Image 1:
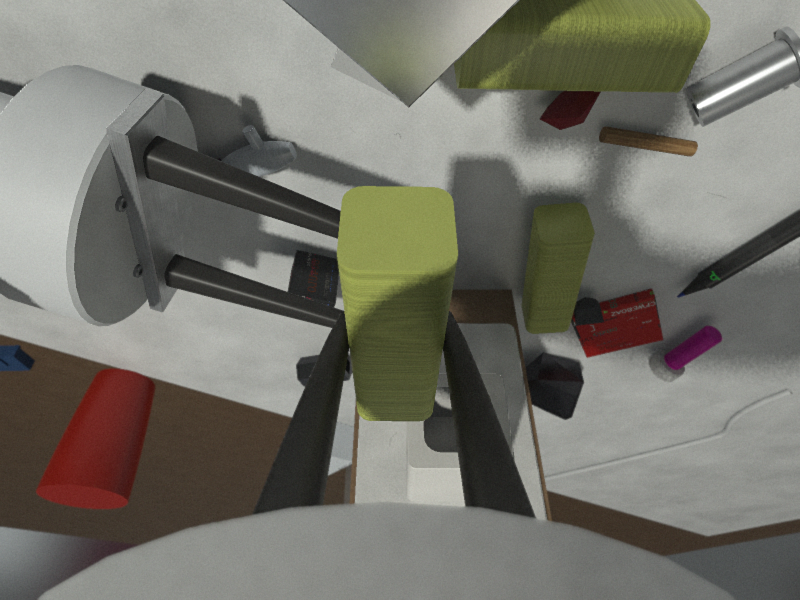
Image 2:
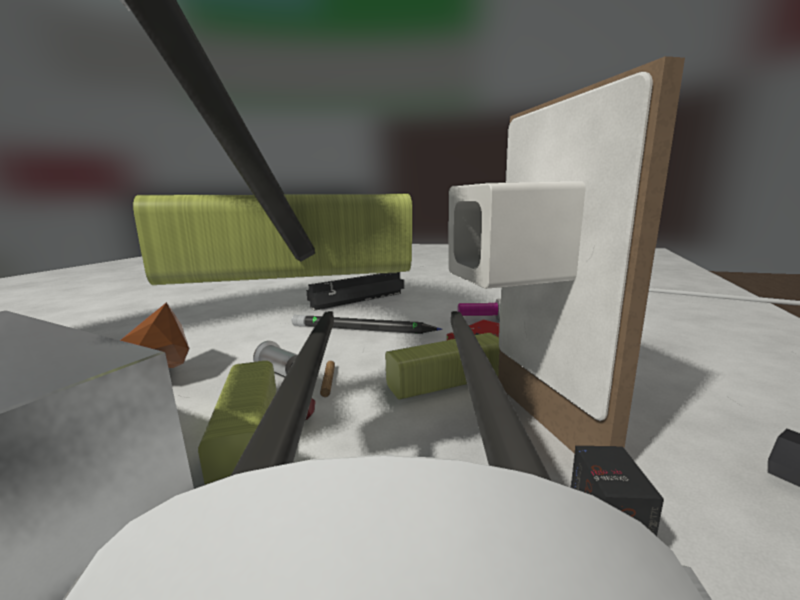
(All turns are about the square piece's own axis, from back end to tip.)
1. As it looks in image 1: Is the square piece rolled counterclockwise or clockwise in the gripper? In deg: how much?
0.0 degrees
